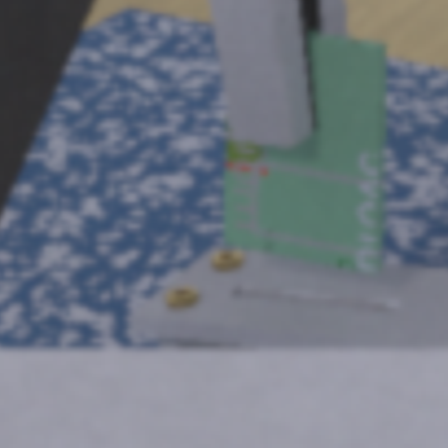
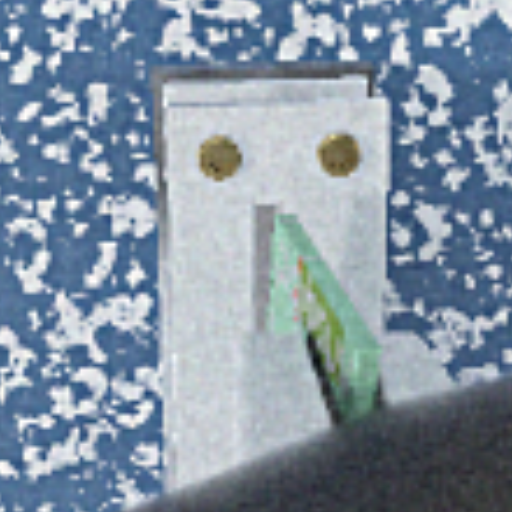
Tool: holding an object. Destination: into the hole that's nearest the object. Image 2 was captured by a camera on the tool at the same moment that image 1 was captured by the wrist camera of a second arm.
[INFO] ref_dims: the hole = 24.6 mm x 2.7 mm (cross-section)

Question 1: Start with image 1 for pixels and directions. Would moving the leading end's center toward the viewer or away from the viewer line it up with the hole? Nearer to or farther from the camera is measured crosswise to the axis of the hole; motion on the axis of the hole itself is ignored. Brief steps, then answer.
Image 1: leading end at (302, 257), hole at (314, 298)
Image 2: leading end at (276, 319), hole at (267, 312)
Let g be the gap along the axis, d the offset away from image 1's camera, and s the offset to the right in image 1
s ≈ -0.9 mm
In image 1 it looks 5.8 mm out along the axis: 0.91 g + 0.4 d = 5.8
In image 2 it looks 0.8 mm across the axis (right is positive): 0.96 d + 0.28 s = 0.8
Solving: g = 5.9 mm, d = 1.1 mm
So: Toward
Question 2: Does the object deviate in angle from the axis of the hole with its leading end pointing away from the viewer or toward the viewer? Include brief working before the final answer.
If it were straight, the object would be seen about 67° from end-on
It's seen about 71° from end-on
Its back end leans 71 - 67 = 4° away from the viewer, so its leading end points toward the viewer
So: Toward
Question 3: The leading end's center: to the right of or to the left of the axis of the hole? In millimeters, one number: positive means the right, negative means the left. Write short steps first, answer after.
Leading end at (302, 257), hole at (314, 298)
Gap along the axis ≈ 5.8 mm
Pushed straight in, it lands at (306, 296)
Its miss has a component of 6.9 px to the left
Scale that way ≈ 7.26 px/mm
Offset = 6.9 / 7.26 = 1.0 mm
So: -1.0
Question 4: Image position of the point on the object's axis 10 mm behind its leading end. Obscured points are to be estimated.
(303, 188)
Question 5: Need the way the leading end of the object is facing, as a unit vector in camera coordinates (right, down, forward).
[-0.03, 0.98, 0.20]
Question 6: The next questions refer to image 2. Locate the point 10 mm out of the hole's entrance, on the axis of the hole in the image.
(276, 345)
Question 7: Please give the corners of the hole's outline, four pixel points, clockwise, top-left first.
(254, 206), (279, 205), (279, 411), (256, 412)
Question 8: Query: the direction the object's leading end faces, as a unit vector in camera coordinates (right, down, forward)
[-0.11, -0.39, 0.91]
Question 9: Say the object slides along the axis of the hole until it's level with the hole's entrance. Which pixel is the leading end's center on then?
(271, 300)
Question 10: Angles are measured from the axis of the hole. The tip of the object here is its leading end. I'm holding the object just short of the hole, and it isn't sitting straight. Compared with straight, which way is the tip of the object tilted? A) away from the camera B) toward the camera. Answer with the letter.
B
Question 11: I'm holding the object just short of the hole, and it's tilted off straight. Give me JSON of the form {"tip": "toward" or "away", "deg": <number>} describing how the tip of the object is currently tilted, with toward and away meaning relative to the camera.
{"tip": "toward", "deg": 6}
